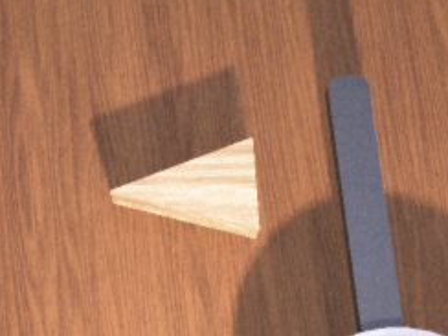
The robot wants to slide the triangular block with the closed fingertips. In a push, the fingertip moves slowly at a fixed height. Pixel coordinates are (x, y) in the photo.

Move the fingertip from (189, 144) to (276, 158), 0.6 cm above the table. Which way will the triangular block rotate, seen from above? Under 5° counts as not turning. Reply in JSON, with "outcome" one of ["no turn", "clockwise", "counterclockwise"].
{"outcome": "clockwise"}
